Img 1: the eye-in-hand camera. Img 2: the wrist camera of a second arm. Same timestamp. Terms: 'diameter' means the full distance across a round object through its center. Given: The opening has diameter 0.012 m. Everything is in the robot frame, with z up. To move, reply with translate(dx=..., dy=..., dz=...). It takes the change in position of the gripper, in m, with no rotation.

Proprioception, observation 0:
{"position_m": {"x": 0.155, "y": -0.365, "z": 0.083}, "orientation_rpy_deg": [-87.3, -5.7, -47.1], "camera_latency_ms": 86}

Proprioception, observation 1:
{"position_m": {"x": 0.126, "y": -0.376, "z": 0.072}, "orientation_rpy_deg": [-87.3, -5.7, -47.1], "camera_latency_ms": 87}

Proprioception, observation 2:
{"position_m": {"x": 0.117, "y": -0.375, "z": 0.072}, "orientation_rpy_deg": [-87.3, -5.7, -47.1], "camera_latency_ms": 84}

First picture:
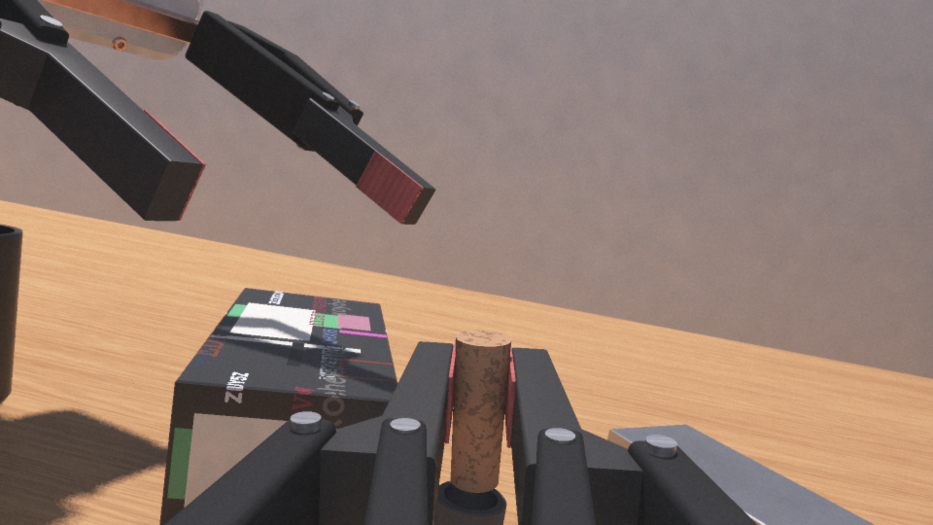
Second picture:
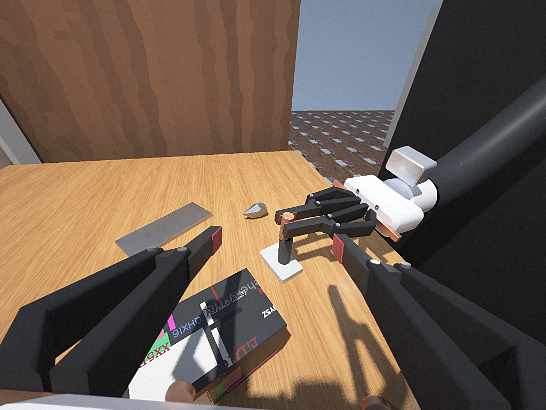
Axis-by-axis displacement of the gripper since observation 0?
{"x": -0.038, "y": -0.010, "z": -0.011}
